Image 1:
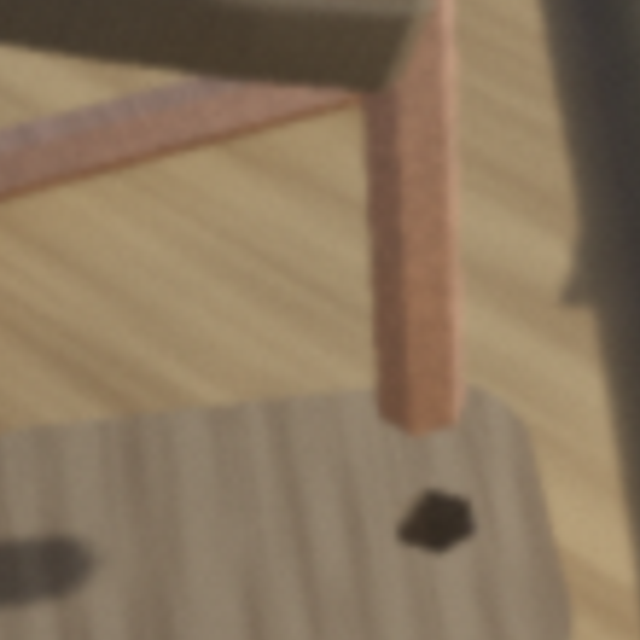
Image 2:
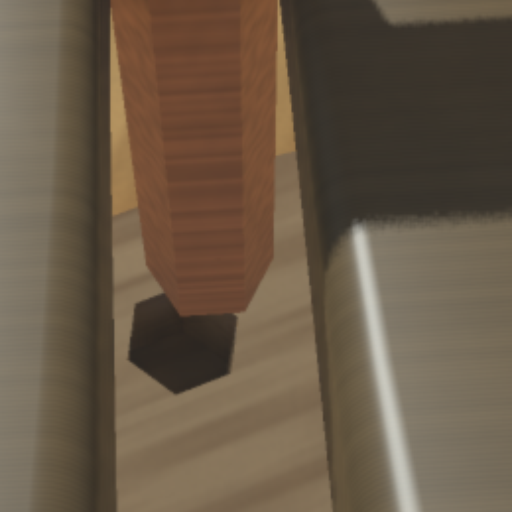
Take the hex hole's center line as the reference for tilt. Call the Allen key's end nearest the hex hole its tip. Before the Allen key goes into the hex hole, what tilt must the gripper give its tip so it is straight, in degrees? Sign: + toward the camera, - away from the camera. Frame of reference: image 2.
+3°
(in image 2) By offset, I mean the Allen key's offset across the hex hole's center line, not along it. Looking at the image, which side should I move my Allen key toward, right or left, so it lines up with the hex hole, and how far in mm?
Left, 1 mm
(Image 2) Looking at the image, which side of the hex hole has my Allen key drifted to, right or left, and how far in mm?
Right, 1 mm
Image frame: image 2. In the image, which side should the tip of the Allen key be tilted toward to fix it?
Left
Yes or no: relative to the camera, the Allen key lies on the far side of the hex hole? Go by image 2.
No
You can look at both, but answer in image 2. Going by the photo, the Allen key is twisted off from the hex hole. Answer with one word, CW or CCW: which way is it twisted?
CW
